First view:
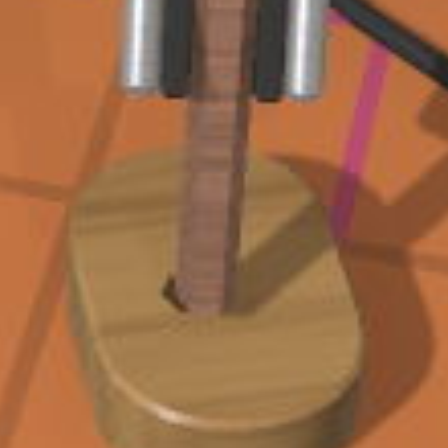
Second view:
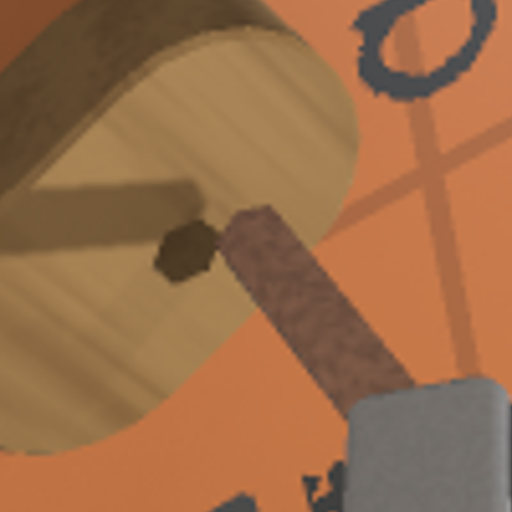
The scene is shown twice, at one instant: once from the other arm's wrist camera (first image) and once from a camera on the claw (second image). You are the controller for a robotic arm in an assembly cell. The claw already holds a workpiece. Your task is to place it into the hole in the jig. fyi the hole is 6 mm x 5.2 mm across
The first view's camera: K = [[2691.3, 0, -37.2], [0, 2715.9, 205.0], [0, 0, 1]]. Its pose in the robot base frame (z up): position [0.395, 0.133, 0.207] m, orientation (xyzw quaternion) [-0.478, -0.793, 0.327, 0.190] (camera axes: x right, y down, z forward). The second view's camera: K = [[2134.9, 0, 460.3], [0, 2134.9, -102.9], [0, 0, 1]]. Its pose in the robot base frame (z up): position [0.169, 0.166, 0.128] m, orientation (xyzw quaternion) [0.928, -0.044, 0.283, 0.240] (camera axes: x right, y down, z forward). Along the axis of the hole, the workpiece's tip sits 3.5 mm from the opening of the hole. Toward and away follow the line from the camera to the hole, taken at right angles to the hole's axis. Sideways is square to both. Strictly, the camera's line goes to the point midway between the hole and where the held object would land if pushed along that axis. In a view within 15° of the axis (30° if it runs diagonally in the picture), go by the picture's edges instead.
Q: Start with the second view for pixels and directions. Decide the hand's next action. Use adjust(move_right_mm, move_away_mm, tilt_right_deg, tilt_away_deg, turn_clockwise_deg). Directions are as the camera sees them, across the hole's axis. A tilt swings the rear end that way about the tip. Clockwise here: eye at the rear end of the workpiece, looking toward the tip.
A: adjust(-4.3, 0.7, 2, 0, -13)
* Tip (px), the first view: (205, 298)
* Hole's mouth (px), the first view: (190, 290)
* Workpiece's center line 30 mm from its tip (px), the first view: (221, 58)
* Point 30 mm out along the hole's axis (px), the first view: (206, 64)
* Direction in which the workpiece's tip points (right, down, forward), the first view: [0.01, 0.73, 0.68]
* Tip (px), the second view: (247, 233)
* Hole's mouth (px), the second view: (187, 252)
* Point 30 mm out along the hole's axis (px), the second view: (395, 500)
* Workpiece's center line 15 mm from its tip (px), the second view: (343, 354)
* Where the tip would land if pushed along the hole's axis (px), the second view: (226, 208)
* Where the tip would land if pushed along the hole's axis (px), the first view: (203, 323)

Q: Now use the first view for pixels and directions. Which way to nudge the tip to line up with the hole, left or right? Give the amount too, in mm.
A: Left, 1.4 mm

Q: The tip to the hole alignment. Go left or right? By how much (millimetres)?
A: Left, 1.4 mm
